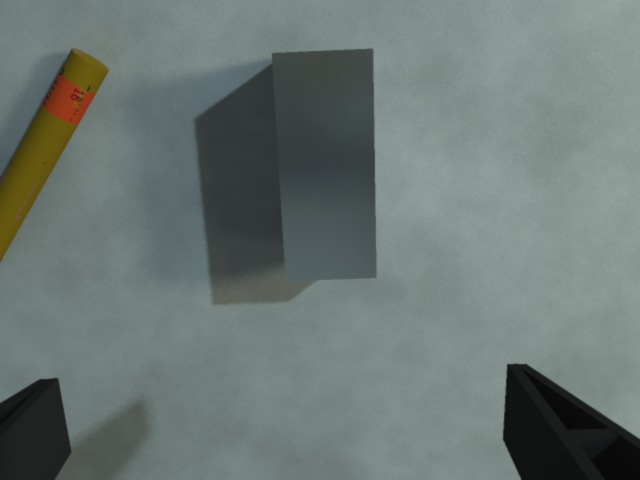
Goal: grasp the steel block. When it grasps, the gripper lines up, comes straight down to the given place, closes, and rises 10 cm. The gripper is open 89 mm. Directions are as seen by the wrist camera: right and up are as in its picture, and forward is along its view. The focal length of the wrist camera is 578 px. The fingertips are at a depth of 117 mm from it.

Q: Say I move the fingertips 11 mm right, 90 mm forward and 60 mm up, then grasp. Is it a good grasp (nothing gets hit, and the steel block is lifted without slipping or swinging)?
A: No

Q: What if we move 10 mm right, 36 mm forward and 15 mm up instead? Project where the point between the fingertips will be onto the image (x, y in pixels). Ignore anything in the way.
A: [329, 311]

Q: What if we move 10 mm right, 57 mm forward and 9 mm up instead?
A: [328, 324]

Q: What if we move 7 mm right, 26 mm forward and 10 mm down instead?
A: [317, 419]

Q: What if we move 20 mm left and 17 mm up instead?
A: [183, 323]

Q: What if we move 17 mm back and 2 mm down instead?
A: [277, 446]

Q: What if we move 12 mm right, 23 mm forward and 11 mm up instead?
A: [337, 337]
